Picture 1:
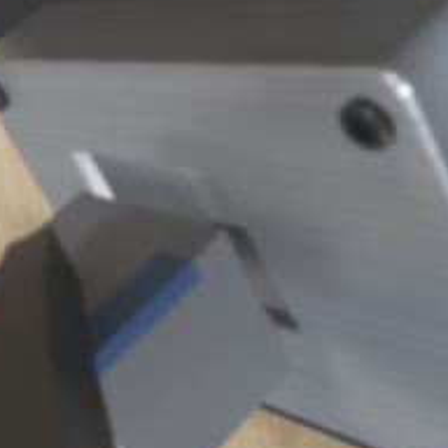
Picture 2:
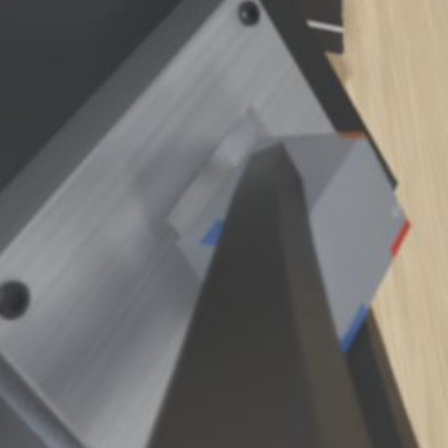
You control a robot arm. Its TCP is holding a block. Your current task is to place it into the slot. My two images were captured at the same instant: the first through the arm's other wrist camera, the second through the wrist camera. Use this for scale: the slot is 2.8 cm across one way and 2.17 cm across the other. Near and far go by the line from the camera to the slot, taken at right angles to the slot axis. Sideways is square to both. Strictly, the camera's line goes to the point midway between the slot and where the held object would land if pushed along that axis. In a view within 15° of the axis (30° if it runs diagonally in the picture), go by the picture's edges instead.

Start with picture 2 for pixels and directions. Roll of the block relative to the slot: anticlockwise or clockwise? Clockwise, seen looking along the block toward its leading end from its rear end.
clockwise
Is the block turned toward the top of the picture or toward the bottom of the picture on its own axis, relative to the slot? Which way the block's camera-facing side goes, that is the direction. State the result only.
up
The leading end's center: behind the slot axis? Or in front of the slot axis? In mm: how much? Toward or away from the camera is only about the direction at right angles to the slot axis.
4.6 mm in front
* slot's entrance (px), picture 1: [177, 235]
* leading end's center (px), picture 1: [184, 271]
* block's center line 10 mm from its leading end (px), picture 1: [129, 323]
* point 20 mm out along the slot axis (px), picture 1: [71, 334]
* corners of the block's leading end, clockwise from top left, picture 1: [88, 192], [226, 230], [291, 360], [149, 305]
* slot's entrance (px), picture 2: [241, 202]
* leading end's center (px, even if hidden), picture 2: [244, 230]
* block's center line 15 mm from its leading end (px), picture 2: [309, 234]
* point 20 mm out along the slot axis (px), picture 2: [325, 205]
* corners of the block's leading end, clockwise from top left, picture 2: [256, 141], [301, 220], [231, 327], [177, 242]
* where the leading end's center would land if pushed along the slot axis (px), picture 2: [223, 229]
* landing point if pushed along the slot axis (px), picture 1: [212, 244]
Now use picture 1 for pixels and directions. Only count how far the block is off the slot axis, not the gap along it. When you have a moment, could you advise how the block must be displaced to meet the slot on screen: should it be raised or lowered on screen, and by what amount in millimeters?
Raised, 3.8 mm
